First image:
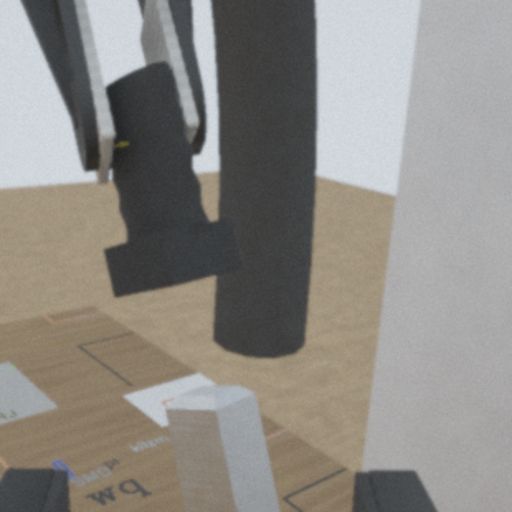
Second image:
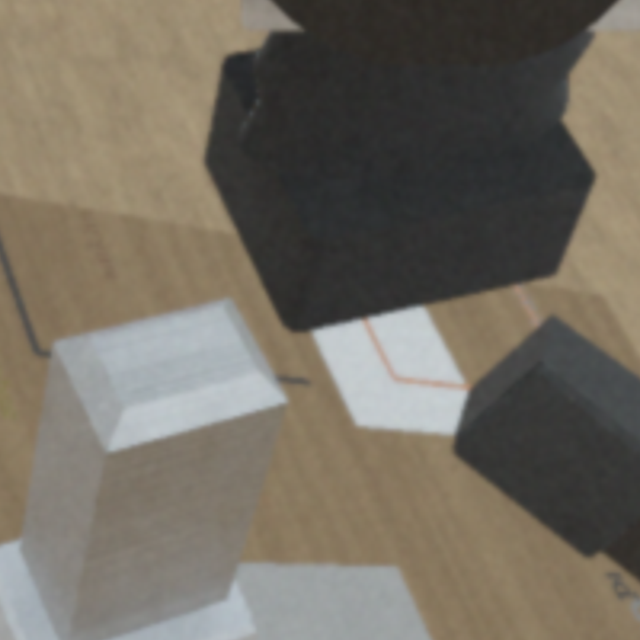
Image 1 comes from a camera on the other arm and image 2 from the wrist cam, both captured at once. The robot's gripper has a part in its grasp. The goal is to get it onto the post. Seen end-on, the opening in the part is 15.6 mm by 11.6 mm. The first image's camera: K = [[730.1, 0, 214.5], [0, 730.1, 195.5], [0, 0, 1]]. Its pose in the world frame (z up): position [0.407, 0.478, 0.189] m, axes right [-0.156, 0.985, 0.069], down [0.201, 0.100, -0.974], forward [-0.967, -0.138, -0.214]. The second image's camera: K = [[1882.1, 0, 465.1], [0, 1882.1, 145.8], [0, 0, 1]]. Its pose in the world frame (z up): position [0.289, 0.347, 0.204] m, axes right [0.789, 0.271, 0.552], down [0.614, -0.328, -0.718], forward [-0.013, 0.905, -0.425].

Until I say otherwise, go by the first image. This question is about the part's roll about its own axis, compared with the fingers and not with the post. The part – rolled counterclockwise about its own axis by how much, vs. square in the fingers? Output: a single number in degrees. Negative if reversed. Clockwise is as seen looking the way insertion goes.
26
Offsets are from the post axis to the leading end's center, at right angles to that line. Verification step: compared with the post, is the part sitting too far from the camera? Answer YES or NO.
NO
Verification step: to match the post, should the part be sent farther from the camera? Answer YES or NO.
YES
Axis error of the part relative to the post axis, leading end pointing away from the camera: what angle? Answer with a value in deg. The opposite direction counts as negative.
-1
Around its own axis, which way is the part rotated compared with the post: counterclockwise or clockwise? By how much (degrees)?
Clockwise, 3°
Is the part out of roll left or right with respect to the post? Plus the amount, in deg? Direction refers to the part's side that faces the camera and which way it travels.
Left, 3°
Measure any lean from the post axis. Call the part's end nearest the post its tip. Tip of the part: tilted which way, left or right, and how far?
2° to the right
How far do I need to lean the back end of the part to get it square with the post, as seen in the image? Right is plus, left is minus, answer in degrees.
2°
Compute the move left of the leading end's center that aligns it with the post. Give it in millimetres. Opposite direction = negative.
-1.4
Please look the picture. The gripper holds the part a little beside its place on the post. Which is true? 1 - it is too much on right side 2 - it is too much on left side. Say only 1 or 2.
2
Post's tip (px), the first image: (207, 390)
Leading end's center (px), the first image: (178, 283)
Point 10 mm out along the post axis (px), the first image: (196, 338)
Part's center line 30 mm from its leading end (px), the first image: (139, 120)
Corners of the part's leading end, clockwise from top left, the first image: (111, 299), (179, 281), (246, 267), (176, 286)
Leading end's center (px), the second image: (381, 216)
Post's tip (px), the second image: (175, 355)
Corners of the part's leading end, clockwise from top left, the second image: (197, 155), (462, 108), (564, 277), (286, 340)
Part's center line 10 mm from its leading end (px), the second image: (412, 108)
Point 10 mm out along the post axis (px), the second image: (196, 265)
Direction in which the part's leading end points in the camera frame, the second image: [-0.23, 0.69, 0.69]
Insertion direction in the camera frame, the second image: [-0.25, 0.70, 0.67]
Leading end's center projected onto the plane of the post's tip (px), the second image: (316, 415)
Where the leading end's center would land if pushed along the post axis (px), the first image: (202, 404)
